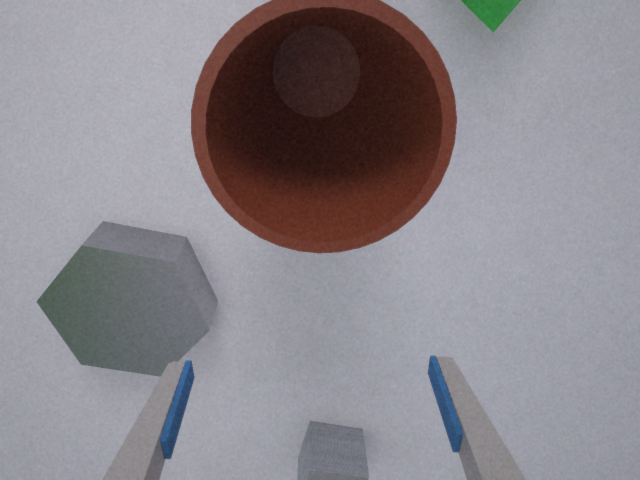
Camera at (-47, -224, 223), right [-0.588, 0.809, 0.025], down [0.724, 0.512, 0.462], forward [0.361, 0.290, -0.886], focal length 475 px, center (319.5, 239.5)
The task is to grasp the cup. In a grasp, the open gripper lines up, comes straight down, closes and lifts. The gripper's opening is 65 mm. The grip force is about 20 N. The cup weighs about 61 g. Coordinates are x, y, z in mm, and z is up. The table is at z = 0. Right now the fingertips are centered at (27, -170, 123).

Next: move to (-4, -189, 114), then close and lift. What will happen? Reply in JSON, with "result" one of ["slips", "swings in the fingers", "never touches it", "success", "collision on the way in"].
{"result": "never touches it"}

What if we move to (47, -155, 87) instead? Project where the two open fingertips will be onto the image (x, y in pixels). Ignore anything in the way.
(222, 353) and (399, 350)

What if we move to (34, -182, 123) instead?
(142, 366) and (379, 361)

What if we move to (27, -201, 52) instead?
(161, 205) and (328, 203)

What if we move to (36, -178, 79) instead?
(186, 290) and (367, 287)
